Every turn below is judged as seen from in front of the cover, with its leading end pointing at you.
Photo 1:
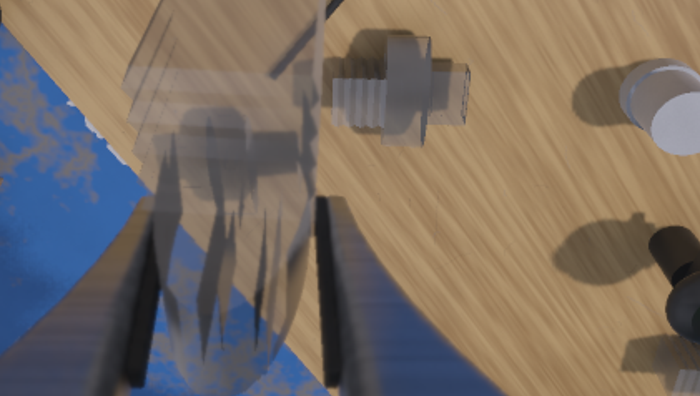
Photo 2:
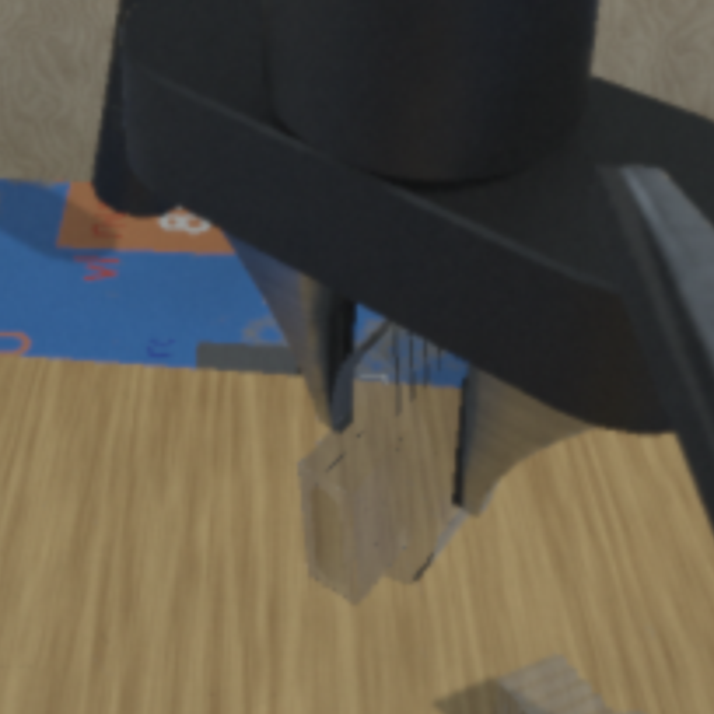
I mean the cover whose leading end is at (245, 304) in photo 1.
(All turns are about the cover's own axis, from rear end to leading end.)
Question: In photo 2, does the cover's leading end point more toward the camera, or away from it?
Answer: Toward
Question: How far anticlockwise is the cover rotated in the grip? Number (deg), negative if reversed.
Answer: 5
